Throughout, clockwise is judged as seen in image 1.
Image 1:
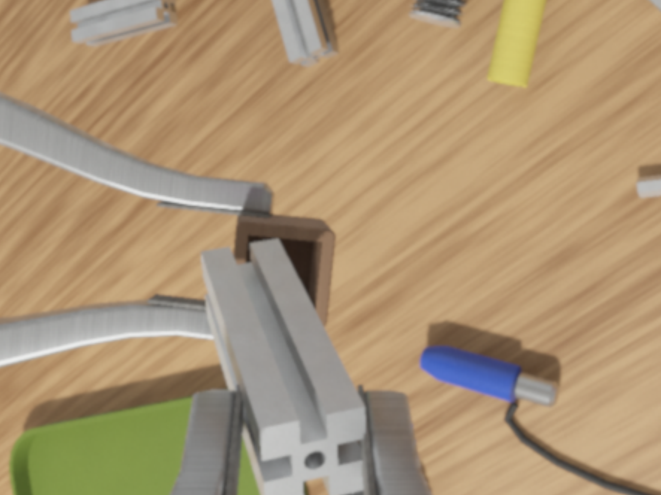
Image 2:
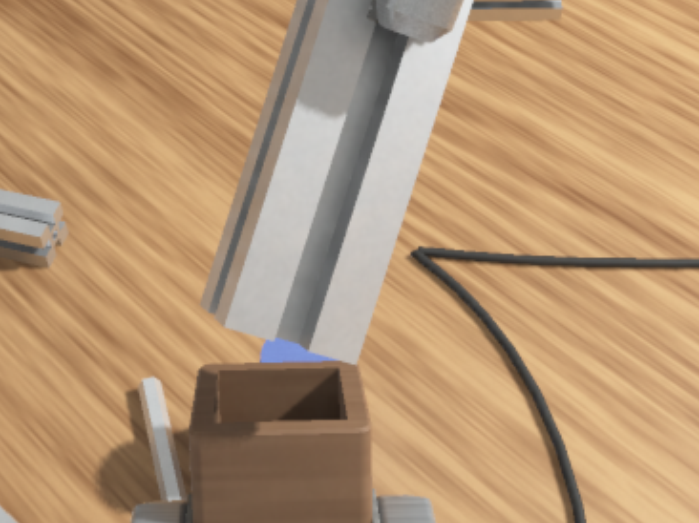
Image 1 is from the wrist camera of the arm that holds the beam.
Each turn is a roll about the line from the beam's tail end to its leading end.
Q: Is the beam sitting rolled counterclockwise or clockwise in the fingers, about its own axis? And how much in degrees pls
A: Counterclockwise, 2°
